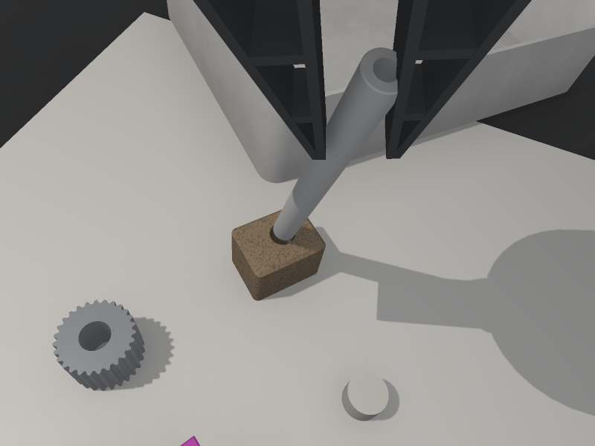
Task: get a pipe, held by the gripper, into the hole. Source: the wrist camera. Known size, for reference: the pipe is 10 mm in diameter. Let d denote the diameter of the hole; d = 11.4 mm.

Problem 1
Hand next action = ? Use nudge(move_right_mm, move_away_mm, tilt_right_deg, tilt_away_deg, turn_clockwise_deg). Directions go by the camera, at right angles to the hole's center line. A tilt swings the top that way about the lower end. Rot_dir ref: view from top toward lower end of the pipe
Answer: nudge(-0.6, -0.1, -6, 18, 0)
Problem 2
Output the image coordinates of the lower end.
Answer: (284,229)
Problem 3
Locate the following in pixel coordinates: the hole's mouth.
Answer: (282,233)
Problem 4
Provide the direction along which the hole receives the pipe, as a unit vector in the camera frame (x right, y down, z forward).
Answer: [-0.12, 0.56, 0.82]
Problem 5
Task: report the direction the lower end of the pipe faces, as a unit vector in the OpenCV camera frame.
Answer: [-0.18, 0.26, 0.95]
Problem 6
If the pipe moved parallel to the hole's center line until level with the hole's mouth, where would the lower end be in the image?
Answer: (283,233)
